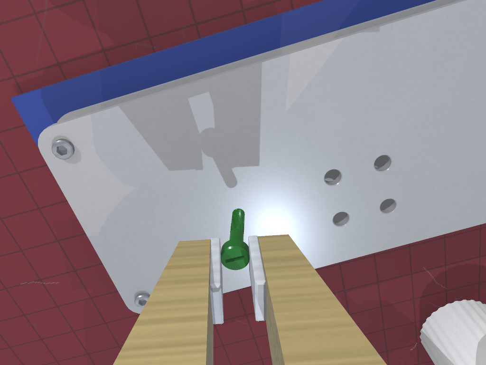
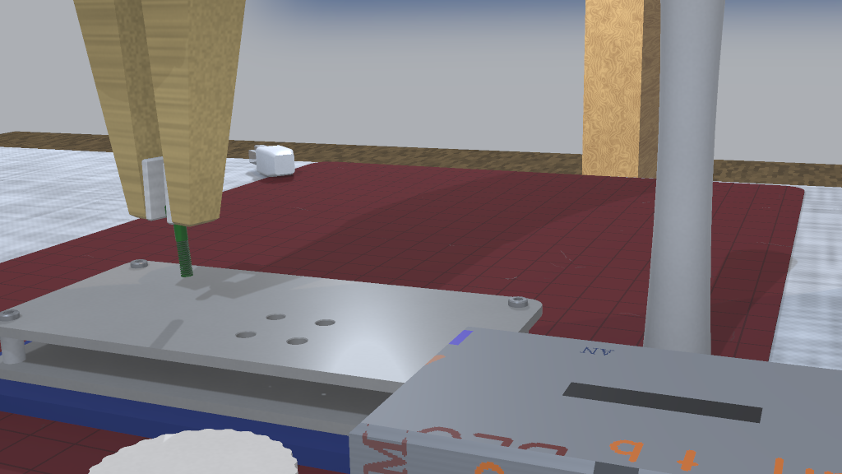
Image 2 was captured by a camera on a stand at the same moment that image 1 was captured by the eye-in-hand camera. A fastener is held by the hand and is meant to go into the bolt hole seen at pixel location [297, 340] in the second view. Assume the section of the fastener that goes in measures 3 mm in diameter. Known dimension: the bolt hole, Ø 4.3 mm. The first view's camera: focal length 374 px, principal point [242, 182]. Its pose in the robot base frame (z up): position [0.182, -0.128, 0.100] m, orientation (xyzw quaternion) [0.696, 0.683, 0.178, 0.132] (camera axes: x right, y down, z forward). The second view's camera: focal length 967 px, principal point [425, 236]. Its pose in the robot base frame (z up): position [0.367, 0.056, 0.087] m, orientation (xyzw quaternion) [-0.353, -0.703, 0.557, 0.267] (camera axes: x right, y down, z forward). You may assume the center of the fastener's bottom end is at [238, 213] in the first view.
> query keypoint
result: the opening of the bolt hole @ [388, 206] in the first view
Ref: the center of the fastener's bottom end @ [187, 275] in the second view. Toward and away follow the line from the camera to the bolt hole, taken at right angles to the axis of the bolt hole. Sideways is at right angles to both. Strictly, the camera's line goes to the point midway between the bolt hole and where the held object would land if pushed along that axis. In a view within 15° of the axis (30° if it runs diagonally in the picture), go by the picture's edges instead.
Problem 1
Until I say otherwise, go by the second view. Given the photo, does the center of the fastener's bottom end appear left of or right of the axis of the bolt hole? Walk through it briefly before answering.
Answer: Tip at [187, 275], bolt hole at [297, 340]
Gap along the axis ≈ 7.1 mm
Pushed straight in, it lands at [189, 304]
Its miss has a component of 104.7 px left
Scale that way ≈ 4.51 px/mm
Offset = 104.7 / 4.51 = 23.2 mm
So: left

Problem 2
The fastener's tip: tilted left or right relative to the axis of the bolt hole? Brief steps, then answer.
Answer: Tip at [187, 275]
10 mm back along its center line: [181, 234]
If it were straight, that would be at [183, 234]
The difference has a component of 2.9 px left
At about 4.37 px/mm, that's 2.9 / 4.37 = 0.7 mm
Its tail end leans asin(0.7 / 10) = 4° that way, so its tip points right
So: right

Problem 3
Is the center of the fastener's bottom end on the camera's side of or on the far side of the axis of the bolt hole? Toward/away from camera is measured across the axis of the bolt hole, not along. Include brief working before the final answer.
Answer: The second view: tip at [187, 275], bolt hole at [297, 340]
The first view: tip at [238, 213], bolt hole at [388, 206]
Let g be the gap along the axis, d the offset away from the second view's camera, and s the offset to the right in the second view
s ≈ -23.2 mm
In the second view it looks 17.1 mm out along the axis: 0.94 g + 0.33 d + 0.02 s = 17.1
In the first view it looks -18.8 mm out along the axis: 0.61 g - 0.78 d - 0.09 s = -18.8
Solving: g = 7.3 mm, d = 32.5 mm
So: far side

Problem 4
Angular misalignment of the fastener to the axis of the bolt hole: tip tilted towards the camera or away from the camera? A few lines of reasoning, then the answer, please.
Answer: If it were straight, the fastener would be seen about 75° from end-on
It's seen about 79° from end-on
Its tail end leans 79 - 75 = 4° away from the camera, so its tip points towards the camera
So: towards
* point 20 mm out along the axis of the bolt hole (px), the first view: [427, 251]
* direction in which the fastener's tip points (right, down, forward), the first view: [0.03, -0.43, 0.90]
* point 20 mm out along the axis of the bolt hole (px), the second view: [292, 249]
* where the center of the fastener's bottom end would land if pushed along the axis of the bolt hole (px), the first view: [237, 199]
